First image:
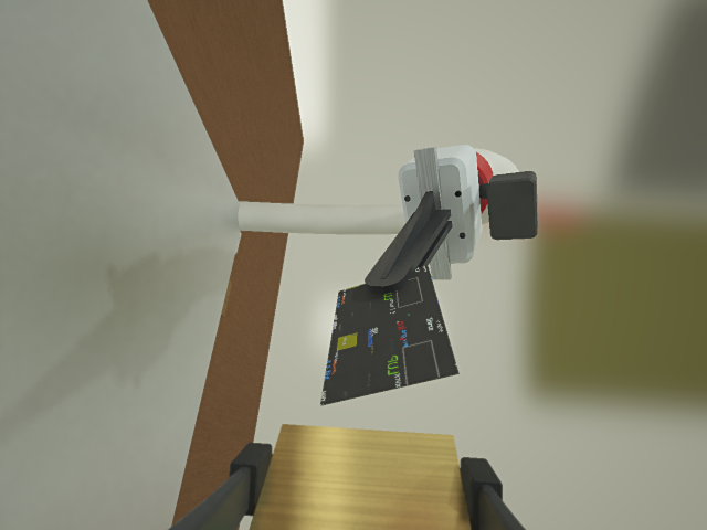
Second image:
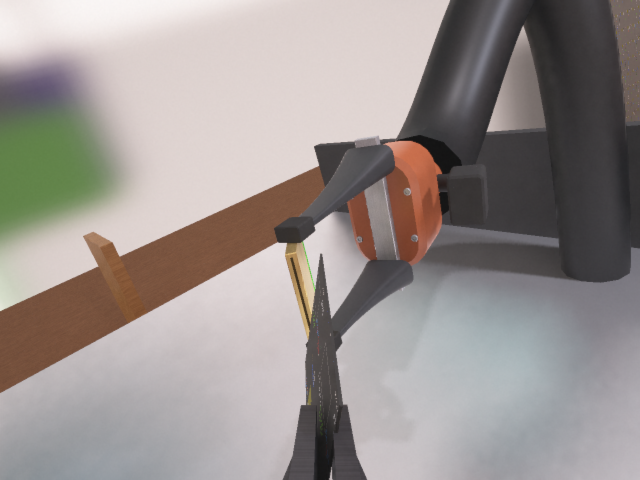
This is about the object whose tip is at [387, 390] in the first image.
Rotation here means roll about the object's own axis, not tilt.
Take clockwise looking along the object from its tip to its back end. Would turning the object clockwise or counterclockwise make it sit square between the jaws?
clockwise

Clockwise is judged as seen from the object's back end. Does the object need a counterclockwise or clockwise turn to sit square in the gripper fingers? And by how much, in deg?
counterclockwise, 8°

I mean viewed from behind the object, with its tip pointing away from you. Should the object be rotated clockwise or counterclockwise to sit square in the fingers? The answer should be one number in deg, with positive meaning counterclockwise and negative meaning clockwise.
8

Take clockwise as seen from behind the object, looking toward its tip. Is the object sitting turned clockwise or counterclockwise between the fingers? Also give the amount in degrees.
clockwise, 8°
